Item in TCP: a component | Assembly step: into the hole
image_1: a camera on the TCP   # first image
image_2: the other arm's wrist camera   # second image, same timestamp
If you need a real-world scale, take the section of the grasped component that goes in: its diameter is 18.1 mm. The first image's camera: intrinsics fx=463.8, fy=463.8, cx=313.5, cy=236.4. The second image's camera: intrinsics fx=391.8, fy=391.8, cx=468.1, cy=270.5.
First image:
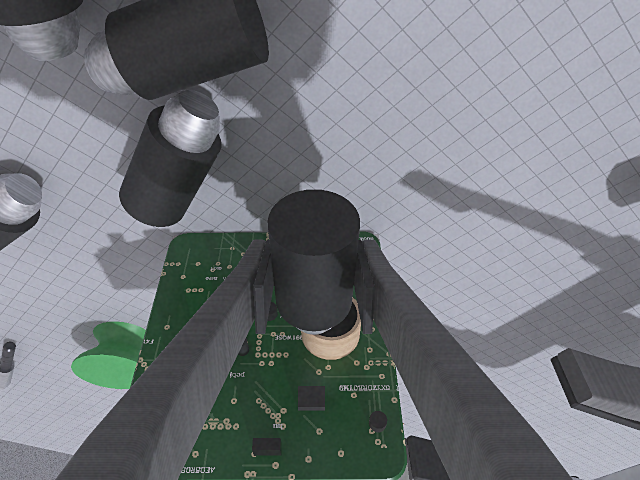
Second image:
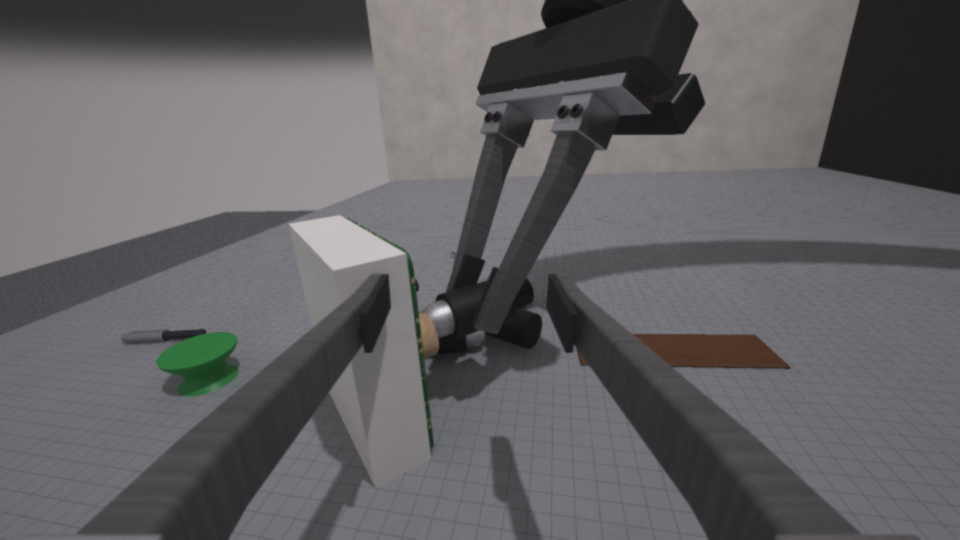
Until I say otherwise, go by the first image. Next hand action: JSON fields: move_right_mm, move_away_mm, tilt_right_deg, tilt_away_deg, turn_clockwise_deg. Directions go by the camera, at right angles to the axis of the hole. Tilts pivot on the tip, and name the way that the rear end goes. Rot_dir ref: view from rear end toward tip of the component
{"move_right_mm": 5.9, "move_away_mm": 2.5, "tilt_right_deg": -1, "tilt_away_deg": -1, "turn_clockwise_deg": 0}
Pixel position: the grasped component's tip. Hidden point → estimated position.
(313, 318)
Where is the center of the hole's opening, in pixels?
(330, 313)
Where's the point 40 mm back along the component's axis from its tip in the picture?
(313, 240)
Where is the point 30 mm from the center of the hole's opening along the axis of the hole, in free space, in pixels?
(332, 259)
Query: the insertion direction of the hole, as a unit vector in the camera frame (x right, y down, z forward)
[0.01, 0.66, 0.75]
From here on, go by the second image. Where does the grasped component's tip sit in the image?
(424, 323)
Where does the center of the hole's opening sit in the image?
(428, 333)
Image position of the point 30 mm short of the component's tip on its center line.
(475, 307)
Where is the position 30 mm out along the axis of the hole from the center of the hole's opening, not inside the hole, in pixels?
(479, 315)
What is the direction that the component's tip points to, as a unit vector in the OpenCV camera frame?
[-0.85, 0.22, -0.47]
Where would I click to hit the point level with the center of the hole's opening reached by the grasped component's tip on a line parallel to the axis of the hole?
(422, 324)
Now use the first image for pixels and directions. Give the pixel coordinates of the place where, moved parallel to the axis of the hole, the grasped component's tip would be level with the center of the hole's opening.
(314, 319)
